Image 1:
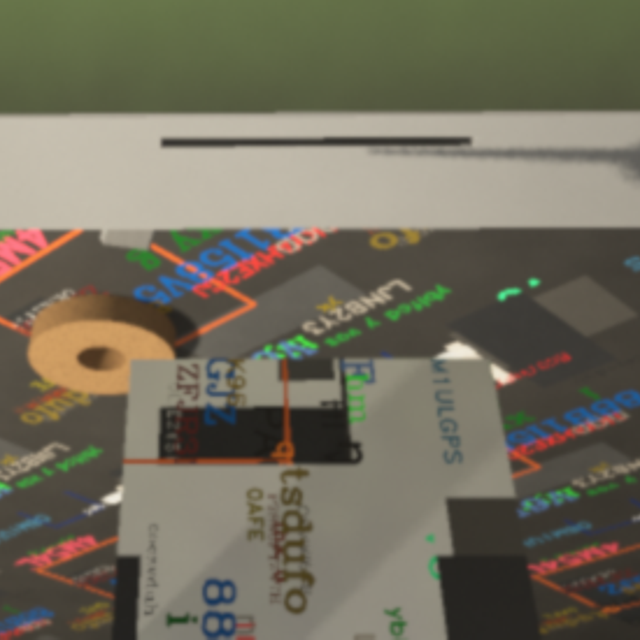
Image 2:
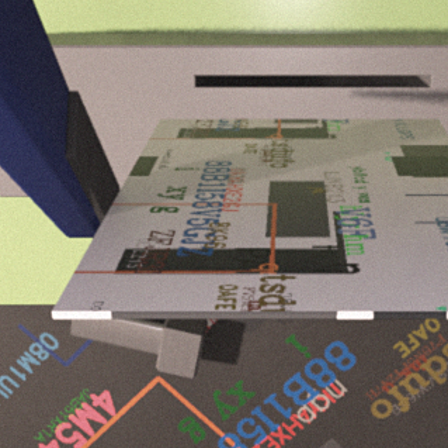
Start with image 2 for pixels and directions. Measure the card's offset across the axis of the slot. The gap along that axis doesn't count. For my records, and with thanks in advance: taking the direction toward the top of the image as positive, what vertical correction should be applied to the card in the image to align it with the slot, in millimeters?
+3.0 mm

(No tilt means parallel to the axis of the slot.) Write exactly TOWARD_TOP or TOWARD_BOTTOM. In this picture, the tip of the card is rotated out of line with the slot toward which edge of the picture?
TOWARD_TOP

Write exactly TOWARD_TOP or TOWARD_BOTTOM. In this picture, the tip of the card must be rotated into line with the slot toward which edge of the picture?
TOWARD_BOTTOM

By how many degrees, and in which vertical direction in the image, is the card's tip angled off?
5° up

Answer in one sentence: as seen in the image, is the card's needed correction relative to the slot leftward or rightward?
Its needed correction is rightward.

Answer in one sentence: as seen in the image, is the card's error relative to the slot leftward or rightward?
Its error is leftward.
